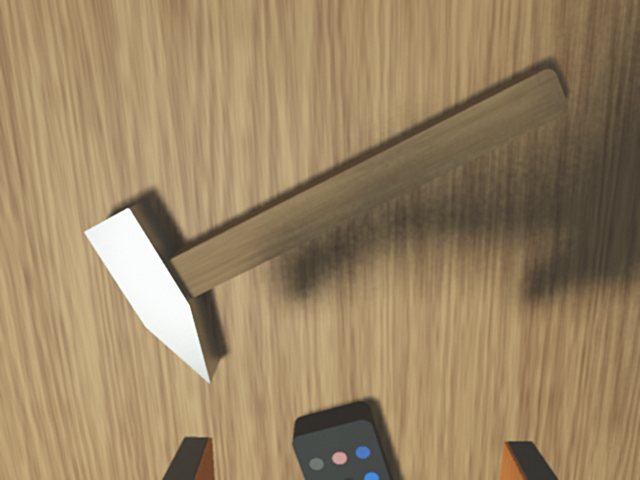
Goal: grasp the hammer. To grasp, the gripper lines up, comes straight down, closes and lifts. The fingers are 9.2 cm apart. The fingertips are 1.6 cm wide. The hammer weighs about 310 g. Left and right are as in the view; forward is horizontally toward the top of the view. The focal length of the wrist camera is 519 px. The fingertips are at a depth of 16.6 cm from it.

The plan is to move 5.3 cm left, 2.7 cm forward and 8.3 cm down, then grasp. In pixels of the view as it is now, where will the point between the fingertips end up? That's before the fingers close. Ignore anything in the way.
(233, 288)

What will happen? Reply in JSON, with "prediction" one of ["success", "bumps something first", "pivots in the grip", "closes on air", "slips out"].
{"prediction": "bumps something first"}

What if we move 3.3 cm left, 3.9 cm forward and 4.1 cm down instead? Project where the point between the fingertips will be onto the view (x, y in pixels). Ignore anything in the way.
(265, 299)

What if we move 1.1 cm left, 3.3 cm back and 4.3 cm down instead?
(322, 457)

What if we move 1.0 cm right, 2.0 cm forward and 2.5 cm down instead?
(382, 367)

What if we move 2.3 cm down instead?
(353, 418)

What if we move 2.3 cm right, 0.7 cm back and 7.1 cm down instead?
(400, 367)

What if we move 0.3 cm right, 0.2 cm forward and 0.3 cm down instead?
(366, 449)

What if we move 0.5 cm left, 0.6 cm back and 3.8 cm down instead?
(339, 407)
